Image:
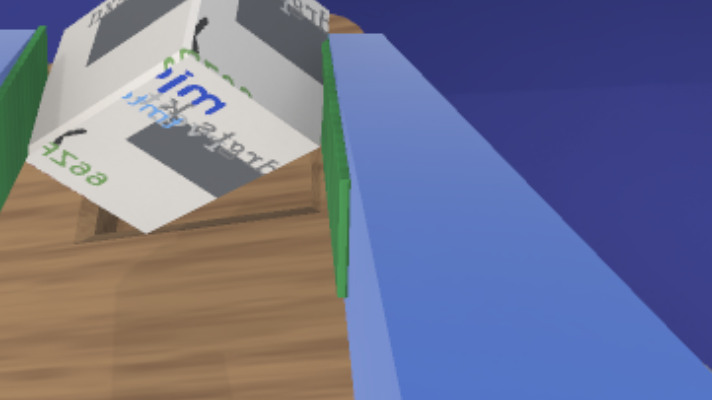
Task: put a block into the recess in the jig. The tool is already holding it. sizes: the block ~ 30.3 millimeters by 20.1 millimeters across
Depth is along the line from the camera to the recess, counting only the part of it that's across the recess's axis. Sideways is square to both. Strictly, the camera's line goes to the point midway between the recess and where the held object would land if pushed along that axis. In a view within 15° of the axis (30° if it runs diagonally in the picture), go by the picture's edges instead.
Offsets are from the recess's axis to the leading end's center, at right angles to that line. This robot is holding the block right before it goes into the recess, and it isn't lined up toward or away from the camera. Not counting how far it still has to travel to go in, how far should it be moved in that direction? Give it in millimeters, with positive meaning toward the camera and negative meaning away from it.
-16.1 mm
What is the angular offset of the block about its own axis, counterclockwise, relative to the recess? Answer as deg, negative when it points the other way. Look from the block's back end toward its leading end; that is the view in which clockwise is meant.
0
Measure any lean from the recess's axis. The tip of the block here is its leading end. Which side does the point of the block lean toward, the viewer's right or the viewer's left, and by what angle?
The viewer's right, 16°
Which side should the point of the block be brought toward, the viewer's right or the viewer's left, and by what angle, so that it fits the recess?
The viewer's left, 16°
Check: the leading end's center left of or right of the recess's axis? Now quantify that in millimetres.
Right, 5.6 mm
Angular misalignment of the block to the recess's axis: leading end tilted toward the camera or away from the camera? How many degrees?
Toward, 22 deg
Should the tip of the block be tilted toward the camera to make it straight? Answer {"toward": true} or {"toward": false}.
{"toward": false}
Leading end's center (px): (241,125)
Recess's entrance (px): (200,139)
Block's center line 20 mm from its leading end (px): (121,42)
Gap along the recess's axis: 17.7 mm
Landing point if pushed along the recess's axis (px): (288,187)
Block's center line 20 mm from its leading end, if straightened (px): (177,38)
